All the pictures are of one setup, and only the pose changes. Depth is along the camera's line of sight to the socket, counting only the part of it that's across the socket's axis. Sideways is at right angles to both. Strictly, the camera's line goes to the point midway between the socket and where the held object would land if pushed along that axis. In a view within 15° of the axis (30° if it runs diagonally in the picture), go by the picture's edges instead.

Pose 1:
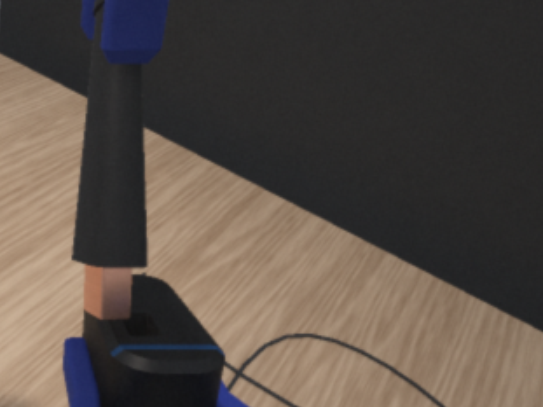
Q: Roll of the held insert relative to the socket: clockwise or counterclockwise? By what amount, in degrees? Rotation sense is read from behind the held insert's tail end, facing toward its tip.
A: 11° counterclockwise

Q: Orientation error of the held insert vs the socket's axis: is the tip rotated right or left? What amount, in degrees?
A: 3° right

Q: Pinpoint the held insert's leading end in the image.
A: (105, 314)

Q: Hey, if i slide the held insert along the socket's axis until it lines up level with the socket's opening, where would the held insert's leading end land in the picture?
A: (104, 322)

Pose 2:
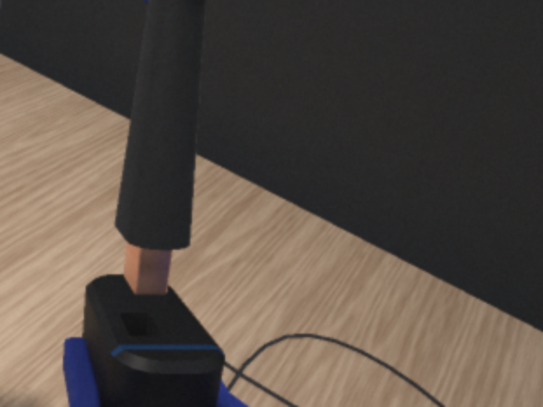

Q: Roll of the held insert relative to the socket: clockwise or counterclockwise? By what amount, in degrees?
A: 0°

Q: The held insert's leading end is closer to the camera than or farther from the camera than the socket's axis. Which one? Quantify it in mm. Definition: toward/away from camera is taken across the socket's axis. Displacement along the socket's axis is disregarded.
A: 0 mm

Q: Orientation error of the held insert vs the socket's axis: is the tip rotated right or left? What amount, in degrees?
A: 0°

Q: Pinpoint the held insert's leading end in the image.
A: (144, 284)

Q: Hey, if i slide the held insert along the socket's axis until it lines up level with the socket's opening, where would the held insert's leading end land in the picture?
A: (139, 323)

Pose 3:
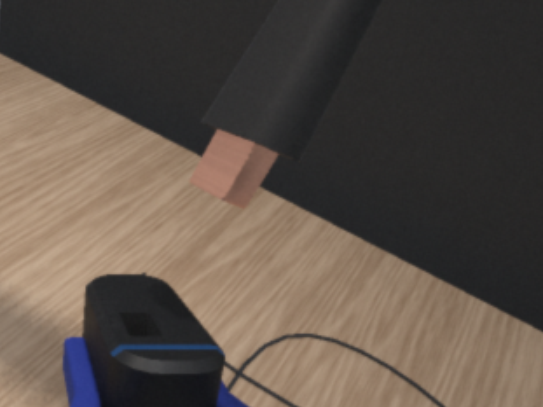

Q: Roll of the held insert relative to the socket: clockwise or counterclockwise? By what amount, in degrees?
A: 18° counterclockwise

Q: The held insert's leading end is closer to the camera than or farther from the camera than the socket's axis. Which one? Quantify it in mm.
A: 3 mm farther

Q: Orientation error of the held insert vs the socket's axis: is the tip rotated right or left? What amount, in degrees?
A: 21° left

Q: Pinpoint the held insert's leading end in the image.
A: (215, 195)

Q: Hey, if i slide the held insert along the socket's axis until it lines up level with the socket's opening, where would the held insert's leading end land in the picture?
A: (195, 323)

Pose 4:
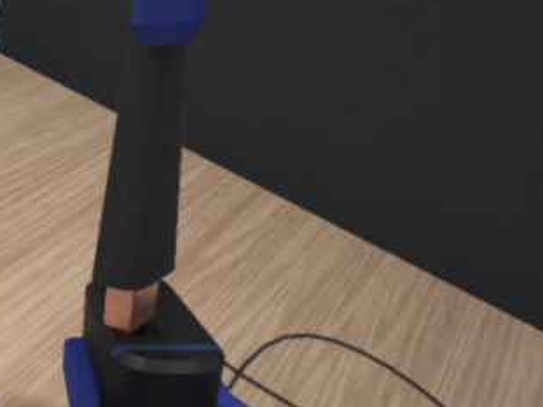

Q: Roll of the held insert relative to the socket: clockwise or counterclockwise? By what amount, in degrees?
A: 42° clockwise

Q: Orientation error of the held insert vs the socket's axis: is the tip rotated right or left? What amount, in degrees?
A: 0°

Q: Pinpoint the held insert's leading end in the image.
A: (129, 319)

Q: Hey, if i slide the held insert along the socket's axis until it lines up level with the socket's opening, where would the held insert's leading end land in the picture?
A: (128, 323)

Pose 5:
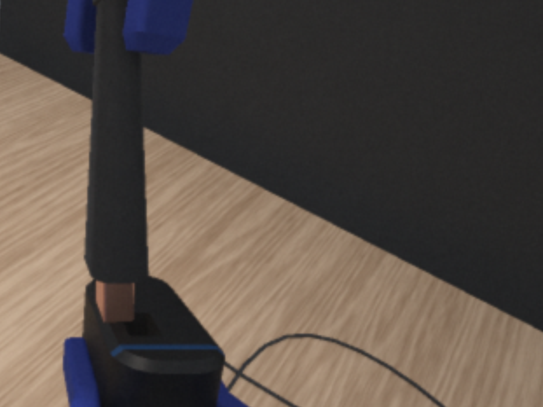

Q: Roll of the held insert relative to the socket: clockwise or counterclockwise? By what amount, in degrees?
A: 1° clockwise

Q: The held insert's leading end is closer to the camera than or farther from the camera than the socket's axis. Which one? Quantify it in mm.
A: 3 mm farther

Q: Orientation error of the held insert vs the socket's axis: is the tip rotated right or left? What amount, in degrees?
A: 4° right

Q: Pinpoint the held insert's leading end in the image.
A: (114, 311)

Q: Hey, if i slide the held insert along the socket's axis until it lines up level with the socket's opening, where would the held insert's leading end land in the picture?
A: (114, 313)

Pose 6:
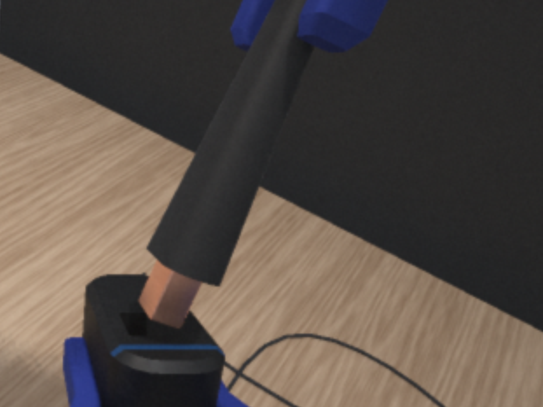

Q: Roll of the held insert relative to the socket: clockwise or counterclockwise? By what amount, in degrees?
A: 3° clockwise

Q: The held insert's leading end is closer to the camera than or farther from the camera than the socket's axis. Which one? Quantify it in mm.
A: 2 mm closer

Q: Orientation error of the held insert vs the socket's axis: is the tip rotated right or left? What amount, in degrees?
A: 16° left

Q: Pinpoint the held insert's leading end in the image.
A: (158, 314)

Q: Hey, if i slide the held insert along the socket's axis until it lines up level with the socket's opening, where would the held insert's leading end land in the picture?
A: (156, 331)

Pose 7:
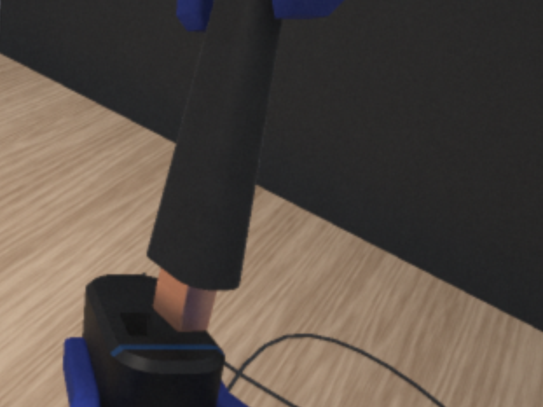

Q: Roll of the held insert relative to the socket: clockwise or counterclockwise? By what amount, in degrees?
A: 12° counterclockwise

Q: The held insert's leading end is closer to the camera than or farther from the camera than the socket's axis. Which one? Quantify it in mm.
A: 2 mm closer

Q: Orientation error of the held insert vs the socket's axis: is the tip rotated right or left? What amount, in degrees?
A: 3° left

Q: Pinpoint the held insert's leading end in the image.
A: (178, 318)

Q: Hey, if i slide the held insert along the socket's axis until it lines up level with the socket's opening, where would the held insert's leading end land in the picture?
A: (176, 336)

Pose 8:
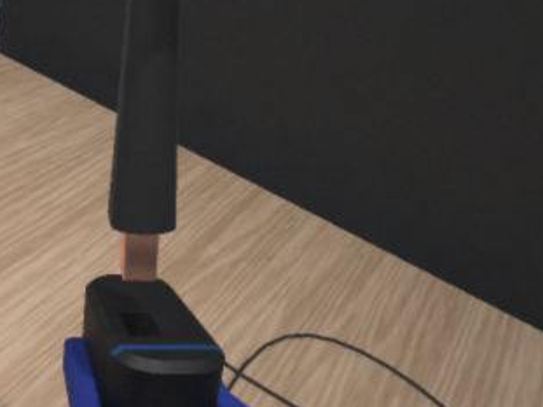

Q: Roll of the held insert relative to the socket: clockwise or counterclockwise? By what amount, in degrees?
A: 8° clockwise

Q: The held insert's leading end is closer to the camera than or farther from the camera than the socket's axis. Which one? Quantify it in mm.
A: 1 mm closer

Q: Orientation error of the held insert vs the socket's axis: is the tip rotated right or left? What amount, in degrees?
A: 2° right

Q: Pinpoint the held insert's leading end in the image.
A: (136, 271)

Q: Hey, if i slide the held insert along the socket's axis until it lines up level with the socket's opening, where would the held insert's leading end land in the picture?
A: (130, 324)
